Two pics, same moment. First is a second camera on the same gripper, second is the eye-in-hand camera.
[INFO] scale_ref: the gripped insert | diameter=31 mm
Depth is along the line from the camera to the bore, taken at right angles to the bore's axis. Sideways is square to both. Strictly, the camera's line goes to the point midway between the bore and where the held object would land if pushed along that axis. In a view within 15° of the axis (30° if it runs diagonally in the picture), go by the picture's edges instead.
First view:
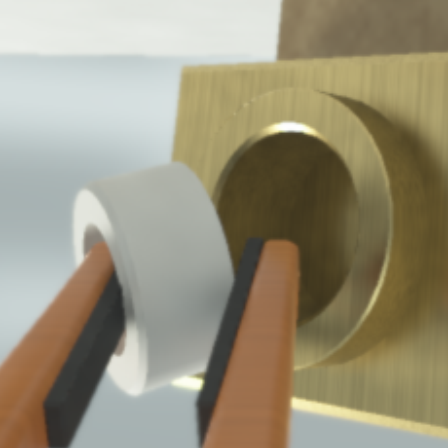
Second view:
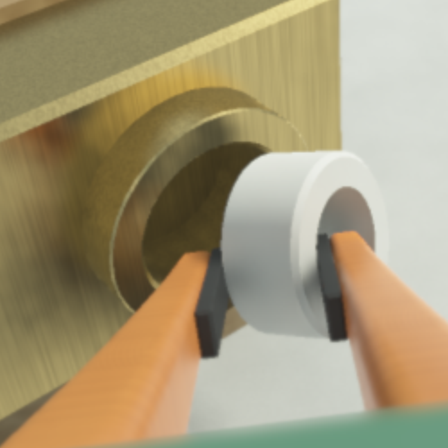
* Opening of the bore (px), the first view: (279, 224)
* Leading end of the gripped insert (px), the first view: (195, 262)
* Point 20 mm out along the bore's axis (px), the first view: (190, 220)
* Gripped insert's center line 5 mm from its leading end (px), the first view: (163, 271)
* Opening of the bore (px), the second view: (218, 223)
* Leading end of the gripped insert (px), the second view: (276, 244)
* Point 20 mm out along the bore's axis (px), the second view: (284, 278)
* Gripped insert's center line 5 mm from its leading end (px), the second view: (301, 244)
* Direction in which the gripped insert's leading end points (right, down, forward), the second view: [-0.83, -0.04, 0.56]
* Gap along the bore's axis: 17.7 mm
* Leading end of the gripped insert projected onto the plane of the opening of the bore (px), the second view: (217, 196)
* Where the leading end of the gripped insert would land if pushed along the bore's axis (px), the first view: (273, 262)
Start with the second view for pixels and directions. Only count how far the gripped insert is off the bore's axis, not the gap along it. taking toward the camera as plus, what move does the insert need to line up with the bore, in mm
-5.0 mm
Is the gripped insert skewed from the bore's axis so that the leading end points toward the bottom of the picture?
Yes
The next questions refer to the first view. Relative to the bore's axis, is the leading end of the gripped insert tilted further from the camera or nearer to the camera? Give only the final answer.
Nearer
